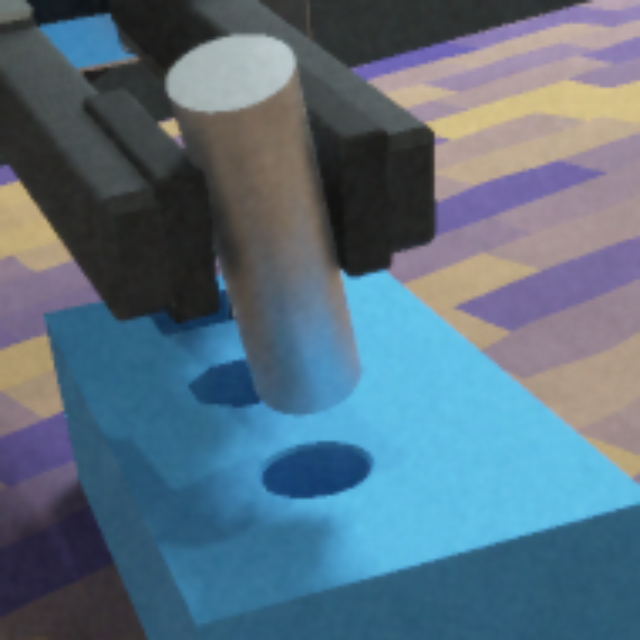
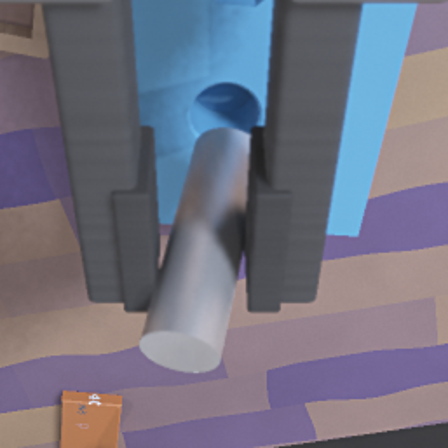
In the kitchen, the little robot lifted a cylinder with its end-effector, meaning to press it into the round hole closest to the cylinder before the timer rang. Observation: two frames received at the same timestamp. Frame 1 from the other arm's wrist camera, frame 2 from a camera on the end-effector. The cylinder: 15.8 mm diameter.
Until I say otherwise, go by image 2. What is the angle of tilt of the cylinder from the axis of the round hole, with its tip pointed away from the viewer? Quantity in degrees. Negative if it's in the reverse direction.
-16.4

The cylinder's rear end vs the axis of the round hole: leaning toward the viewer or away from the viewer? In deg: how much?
16.4° away

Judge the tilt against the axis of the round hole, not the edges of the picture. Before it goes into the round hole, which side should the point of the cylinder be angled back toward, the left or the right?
It should be angled back toward the left.

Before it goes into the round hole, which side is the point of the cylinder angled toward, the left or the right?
It's angled toward the right.

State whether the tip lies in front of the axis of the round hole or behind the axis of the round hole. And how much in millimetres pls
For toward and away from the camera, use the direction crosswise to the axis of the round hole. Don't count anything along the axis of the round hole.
1 mm behind

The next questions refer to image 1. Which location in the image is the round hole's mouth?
x=315, y=469

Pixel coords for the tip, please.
x=308, y=375

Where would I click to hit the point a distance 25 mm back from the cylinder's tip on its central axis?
x=274, y=243

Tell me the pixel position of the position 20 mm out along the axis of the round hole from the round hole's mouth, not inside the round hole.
x=299, y=347

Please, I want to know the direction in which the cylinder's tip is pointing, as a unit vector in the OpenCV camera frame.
[0.16, 0.65, 0.74]

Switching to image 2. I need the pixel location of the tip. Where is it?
x=228, y=152

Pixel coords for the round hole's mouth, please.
x=225, y=116

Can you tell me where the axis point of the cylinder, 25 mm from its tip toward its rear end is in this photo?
x=207, y=241

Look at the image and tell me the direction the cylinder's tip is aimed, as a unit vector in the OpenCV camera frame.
[0.20, -0.82, 0.54]

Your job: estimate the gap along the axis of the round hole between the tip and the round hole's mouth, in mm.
16

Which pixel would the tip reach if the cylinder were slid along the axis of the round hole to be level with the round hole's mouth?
x=227, y=118

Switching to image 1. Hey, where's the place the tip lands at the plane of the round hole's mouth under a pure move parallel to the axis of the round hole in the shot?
x=319, y=469

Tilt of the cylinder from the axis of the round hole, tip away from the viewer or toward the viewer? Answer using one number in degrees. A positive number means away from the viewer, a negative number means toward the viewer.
19.8

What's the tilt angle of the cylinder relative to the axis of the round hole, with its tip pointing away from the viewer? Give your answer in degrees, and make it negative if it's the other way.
19.8

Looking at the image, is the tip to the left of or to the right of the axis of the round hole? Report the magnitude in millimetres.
1 mm right

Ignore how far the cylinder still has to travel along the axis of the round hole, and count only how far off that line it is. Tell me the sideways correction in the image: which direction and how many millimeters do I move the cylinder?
Left, 1 mm
